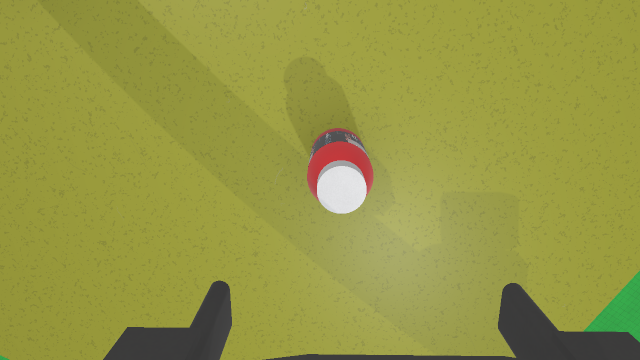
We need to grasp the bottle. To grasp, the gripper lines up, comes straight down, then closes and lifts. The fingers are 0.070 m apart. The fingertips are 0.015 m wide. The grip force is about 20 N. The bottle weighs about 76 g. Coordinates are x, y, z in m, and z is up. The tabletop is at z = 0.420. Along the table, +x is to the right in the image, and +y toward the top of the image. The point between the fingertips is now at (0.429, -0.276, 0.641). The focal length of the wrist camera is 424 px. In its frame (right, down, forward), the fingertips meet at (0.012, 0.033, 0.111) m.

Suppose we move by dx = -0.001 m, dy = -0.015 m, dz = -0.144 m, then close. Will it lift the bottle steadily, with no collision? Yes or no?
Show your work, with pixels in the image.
Open fingertips: (282, 193) and (399, 193)
Their height above the table: 0.077 m
Way in: clear.
The fingers overlap it by 0.015 m from their tips.
Width at the pads: 0.027 m
Once gripped, the pads press on it about 10° from head-on.
Weight: about 76 g
Center of mass: (339, 167), 0.007 m horizontally from the middle of where it's gripped
The pads can hold that.
Answer: Yes
